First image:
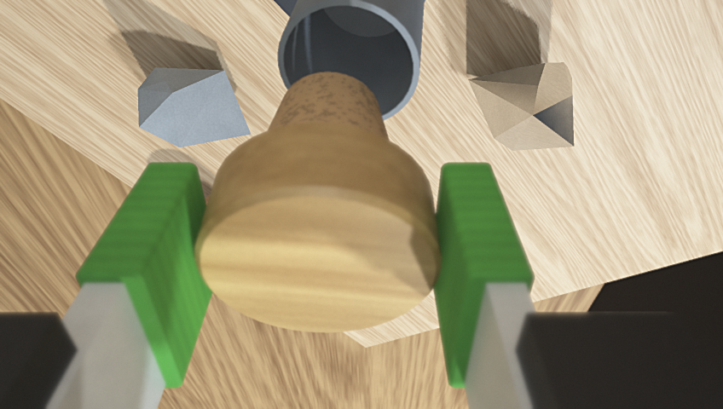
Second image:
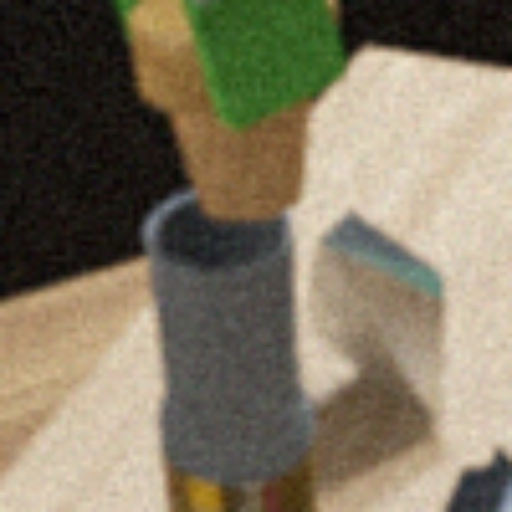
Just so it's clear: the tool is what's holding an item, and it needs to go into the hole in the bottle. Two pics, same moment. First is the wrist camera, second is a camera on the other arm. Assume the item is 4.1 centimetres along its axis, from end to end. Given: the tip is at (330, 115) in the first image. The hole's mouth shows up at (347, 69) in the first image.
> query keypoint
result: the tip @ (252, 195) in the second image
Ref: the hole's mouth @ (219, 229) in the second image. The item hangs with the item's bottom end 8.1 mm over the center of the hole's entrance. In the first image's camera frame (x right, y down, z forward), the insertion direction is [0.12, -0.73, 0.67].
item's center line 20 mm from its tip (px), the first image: (325, 180)
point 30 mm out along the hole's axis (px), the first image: (324, 162)
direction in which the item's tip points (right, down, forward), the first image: [0.00, -0.74, 0.68]
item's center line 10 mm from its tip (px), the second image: (247, 151)
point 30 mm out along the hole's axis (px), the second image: (209, 104)
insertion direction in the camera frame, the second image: [0.11, 0.80, 0.59]
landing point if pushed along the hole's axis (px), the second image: (254, 227)
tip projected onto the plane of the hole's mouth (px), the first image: (336, 93)
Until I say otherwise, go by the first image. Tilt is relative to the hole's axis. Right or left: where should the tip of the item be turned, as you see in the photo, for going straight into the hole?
right
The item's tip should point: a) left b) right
b
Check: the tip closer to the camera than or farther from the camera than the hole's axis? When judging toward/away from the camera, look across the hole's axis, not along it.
farther
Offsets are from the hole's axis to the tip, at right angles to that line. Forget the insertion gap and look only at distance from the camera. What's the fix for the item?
Move it toward the camera.
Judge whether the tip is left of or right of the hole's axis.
left
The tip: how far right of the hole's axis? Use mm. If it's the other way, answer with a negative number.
-1
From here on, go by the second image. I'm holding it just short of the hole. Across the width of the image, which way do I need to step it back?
To the left.
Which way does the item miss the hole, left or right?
right
